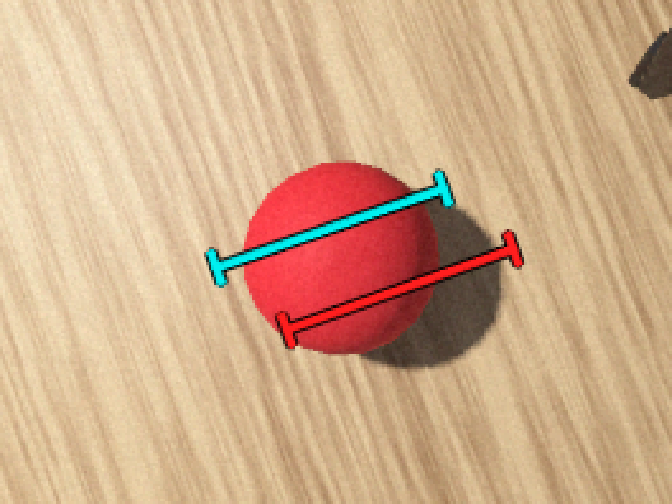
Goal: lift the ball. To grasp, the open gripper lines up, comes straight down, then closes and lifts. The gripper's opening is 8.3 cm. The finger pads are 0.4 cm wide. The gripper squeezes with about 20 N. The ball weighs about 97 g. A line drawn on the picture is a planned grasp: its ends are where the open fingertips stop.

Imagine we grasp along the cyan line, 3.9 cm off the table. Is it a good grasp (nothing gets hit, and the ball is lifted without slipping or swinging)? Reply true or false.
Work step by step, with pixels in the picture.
Open fingertips: (216, 267) and (443, 188)
Way in: clear.
The fingers overlap it by 2.7 cm from their tips.
Width at the pads: 6.2 cm
Once gripped, the pads press on it about 20° from head-on.
Weight: about 97 g
Center of mass: (343, 257), 1.1 cm horizontally from the middle of where it's gripped
The pads can hold that.
Answer: true
